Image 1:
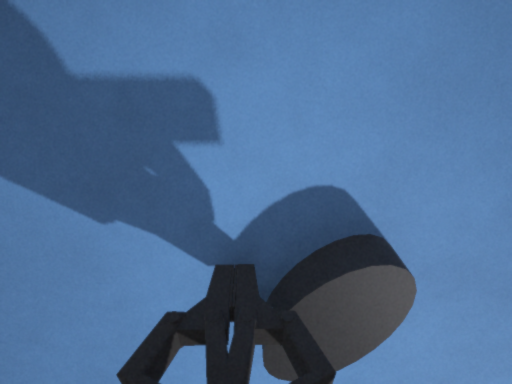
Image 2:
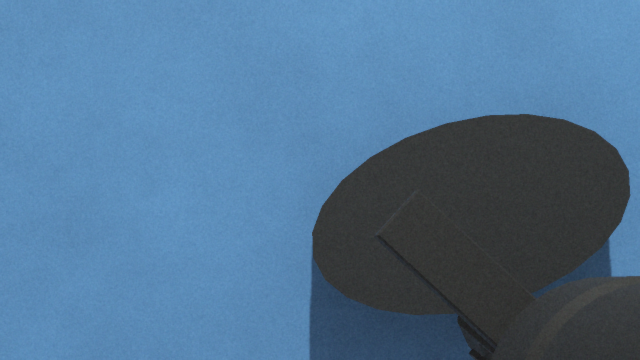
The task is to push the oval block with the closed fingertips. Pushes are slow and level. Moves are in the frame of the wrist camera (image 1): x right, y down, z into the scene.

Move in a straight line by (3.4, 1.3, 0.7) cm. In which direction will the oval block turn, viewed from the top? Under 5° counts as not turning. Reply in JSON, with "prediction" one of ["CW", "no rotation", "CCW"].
{"prediction": "no rotation"}

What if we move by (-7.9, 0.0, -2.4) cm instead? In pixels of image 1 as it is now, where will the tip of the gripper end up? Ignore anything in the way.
(25, 291)
